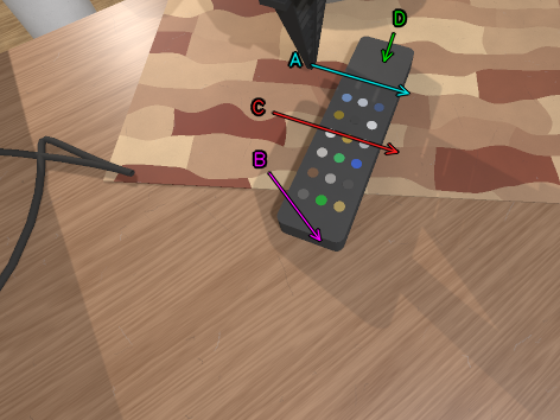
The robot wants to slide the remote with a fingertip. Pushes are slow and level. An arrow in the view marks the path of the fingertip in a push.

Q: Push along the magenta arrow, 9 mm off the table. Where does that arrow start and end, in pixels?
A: From (269, 173) to (319, 240)

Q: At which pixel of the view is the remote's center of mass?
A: (352, 131)

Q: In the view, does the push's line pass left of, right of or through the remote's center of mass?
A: Left of it

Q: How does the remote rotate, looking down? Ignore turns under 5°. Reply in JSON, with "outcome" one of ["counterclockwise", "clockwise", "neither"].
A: {"outcome": "counterclockwise"}
